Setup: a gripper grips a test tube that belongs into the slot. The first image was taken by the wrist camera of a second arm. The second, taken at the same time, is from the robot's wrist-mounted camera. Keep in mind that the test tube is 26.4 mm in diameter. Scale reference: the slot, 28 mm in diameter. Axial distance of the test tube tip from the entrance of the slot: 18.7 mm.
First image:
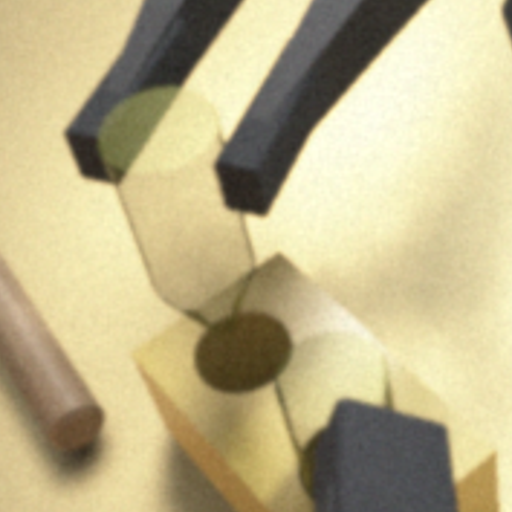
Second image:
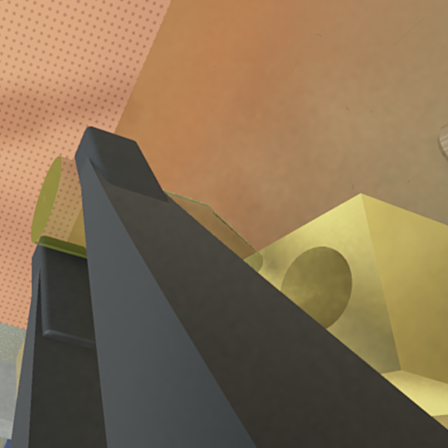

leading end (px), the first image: (221, 325)
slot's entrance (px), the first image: (242, 351)
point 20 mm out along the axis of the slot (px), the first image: (228, 307)
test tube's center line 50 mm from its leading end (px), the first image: (179, 195)
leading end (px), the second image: (255, 263)
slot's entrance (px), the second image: (313, 289)
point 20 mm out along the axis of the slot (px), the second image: (258, 271)
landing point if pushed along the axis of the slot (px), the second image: (305, 279)
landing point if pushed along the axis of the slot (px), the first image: (235, 365)
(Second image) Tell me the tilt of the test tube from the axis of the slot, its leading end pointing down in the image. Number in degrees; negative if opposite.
-1
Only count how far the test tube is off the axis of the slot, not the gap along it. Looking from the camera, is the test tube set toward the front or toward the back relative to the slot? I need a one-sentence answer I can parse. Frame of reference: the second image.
It is set toward the back.
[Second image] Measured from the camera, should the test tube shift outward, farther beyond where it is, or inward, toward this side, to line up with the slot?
Inward
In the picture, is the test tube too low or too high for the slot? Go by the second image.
It's too high in the picture.
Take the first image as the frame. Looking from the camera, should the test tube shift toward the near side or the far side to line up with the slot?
Far side
